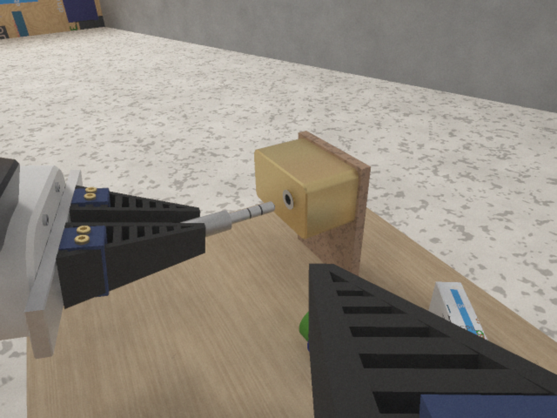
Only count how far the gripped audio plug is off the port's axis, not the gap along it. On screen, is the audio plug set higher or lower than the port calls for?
lower
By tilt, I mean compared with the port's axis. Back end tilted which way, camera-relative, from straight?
Toward the camera.
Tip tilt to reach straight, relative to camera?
4° toward the camera.
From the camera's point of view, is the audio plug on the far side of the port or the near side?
The near side
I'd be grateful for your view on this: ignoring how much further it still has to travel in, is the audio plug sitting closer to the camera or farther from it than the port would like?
closer
